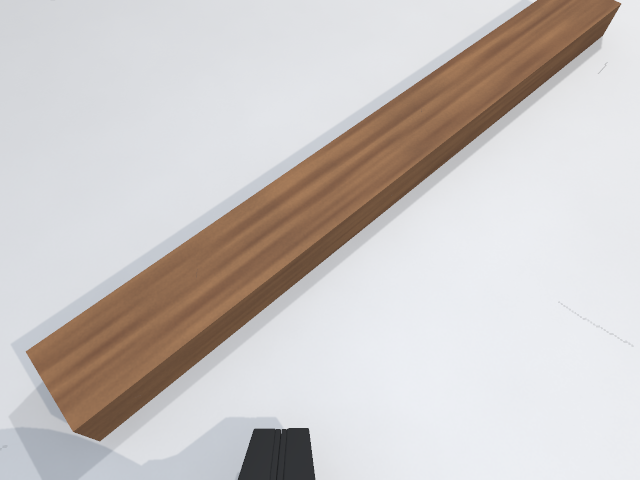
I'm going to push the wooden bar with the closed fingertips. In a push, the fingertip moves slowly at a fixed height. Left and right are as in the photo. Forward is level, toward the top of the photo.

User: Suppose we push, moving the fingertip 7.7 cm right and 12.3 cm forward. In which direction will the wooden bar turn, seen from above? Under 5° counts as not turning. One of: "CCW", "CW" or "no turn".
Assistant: no turn

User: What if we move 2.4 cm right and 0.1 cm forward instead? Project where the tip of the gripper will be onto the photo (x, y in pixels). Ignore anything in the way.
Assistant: [371, 441]

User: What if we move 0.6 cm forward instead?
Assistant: [283, 420]

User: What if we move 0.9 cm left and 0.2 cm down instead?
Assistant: [248, 445]
